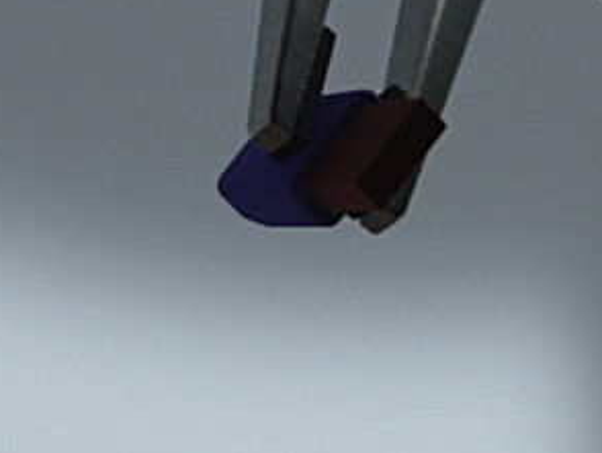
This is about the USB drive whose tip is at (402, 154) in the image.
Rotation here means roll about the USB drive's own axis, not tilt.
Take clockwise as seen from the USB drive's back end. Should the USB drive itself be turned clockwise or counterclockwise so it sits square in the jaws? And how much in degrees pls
Clockwise, 8 deg
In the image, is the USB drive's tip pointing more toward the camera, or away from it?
Toward
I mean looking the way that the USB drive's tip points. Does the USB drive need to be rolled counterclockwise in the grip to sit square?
No
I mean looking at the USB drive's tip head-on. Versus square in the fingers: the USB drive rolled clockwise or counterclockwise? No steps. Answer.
Clockwise
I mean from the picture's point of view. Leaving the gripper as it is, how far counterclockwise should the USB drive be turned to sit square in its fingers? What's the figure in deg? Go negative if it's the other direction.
8
